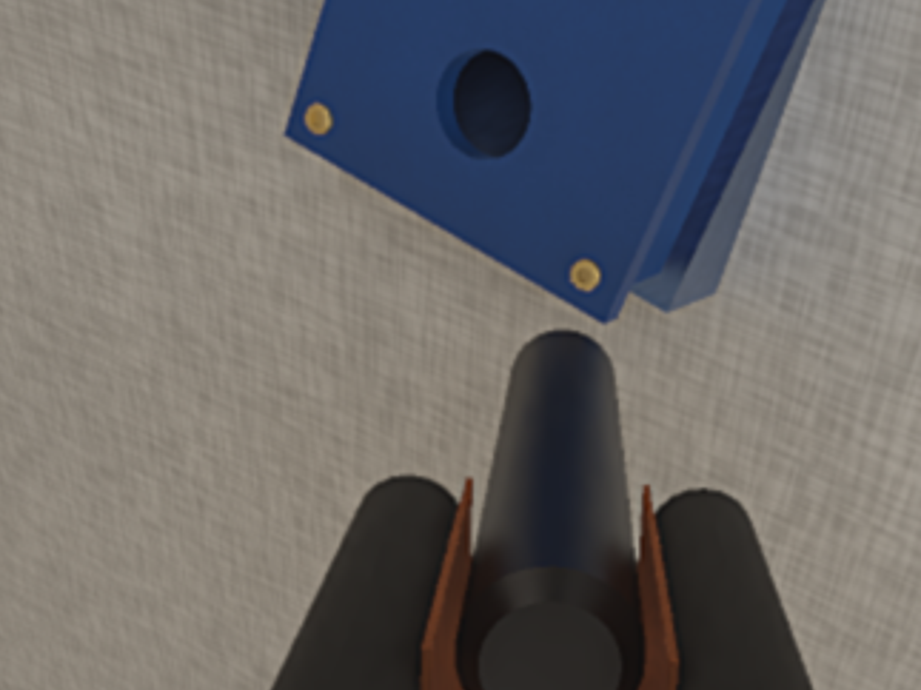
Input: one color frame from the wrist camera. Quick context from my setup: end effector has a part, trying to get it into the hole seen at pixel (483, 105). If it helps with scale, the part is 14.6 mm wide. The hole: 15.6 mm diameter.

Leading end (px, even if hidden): (562, 377)
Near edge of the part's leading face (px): (598, 365)
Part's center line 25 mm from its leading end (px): (560, 425)
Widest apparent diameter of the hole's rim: 112 px
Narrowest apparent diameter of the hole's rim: 94 px
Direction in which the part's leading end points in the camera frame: [-0.03, -0.33, 0.94]
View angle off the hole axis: 28.3°
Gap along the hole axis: 13.5 mm
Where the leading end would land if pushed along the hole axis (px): (601, 358)

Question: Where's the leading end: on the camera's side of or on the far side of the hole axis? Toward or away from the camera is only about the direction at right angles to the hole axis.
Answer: Camera's side

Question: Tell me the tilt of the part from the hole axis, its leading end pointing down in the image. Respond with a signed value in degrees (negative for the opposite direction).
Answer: -6.6

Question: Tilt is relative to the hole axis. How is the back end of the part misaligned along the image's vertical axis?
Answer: Tilted down

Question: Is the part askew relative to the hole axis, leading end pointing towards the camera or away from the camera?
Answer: Away
